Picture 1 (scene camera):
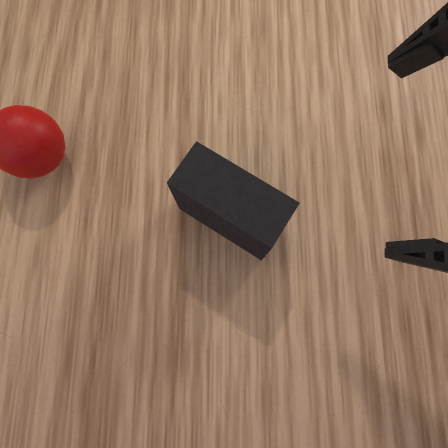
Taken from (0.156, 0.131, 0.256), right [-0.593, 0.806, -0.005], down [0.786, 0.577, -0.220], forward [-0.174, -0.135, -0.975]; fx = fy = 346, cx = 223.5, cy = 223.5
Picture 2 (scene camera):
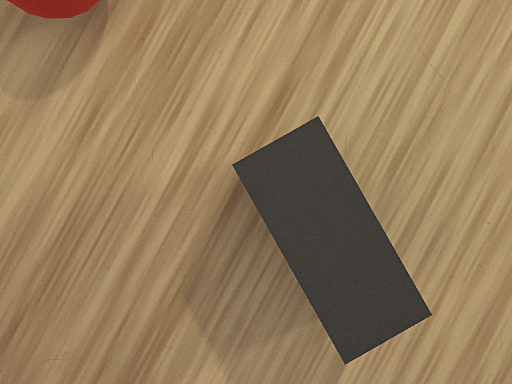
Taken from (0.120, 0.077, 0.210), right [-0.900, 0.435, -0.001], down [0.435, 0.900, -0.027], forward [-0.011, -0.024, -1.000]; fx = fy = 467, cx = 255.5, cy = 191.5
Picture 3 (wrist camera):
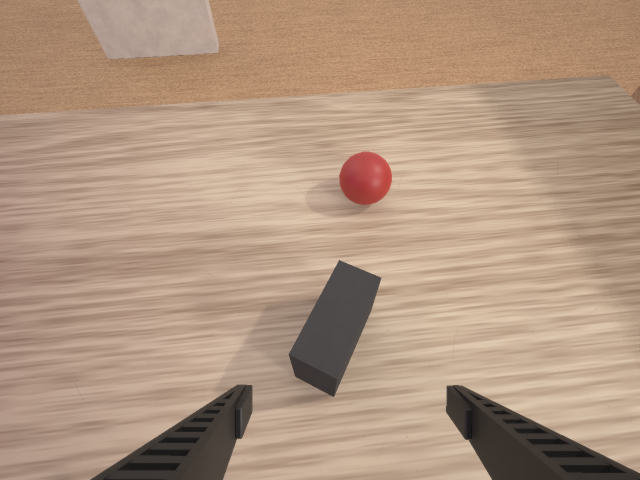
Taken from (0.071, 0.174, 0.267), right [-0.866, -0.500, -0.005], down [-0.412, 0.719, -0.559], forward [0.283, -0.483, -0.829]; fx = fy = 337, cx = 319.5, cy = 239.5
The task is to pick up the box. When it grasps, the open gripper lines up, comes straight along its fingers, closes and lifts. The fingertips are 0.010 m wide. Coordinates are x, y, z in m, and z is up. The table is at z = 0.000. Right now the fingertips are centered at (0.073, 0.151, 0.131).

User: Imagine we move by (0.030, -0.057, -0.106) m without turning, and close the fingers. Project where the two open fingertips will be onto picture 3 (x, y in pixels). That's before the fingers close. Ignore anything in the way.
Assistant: (290, 327) and (387, 328)

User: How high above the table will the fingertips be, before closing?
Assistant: 0.025 m

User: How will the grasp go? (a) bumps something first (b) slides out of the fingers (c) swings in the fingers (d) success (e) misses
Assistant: d

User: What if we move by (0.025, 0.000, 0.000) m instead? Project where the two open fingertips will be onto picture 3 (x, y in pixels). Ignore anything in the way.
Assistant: (201, 363) and (384, 364)

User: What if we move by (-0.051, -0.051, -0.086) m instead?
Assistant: (394, 389) and (510, 389)

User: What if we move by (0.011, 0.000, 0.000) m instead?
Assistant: (229, 382) and (417, 382)

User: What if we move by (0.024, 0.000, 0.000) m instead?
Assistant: (203, 365) and (386, 365)

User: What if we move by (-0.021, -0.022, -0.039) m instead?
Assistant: (328, 392) and (477, 393)

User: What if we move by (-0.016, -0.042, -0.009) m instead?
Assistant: (342, 329) and (505, 329)
